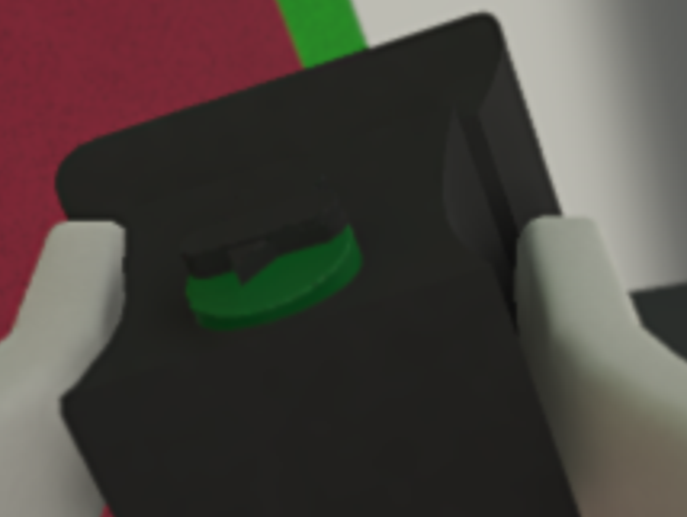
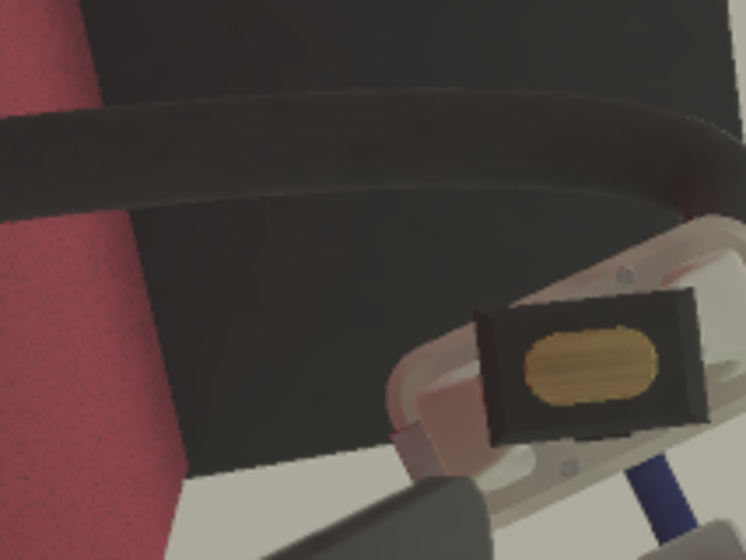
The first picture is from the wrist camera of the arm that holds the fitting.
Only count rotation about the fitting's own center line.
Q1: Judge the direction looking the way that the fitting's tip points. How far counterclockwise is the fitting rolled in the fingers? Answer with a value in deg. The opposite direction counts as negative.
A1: 19
